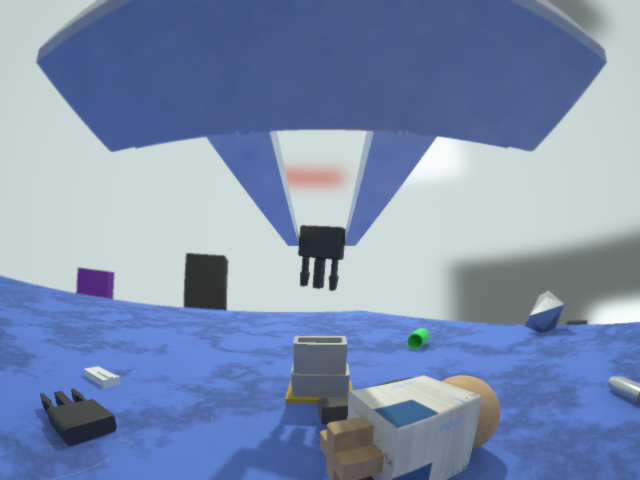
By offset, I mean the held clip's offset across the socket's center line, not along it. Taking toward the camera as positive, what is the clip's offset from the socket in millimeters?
-17.0 mm
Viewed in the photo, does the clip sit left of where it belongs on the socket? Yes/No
Yes
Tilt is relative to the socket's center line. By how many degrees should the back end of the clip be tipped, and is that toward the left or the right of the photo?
4.4°, toward the left.
